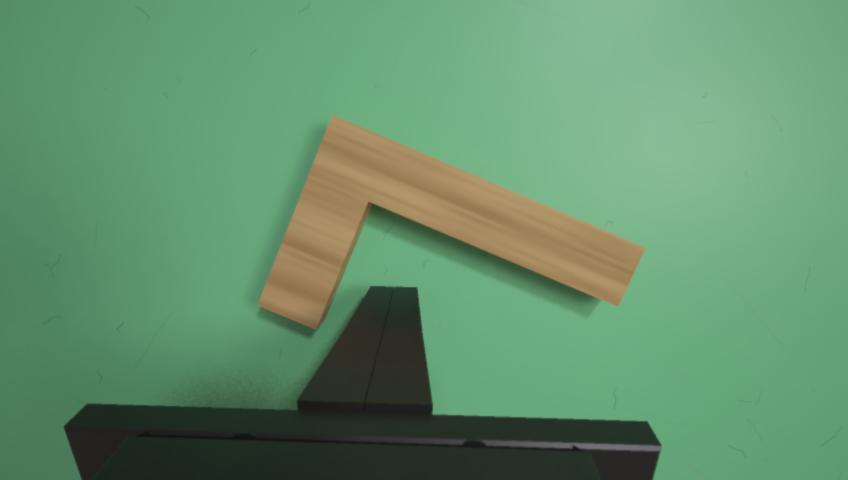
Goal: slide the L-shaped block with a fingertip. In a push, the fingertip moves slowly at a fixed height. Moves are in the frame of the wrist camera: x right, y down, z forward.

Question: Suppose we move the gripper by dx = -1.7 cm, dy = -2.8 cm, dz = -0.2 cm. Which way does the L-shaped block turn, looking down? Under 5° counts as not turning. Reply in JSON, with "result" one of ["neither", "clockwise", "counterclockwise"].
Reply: {"result": "clockwise"}

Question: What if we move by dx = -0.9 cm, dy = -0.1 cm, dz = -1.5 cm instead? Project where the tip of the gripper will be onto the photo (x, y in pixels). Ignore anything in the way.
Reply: (355, 308)
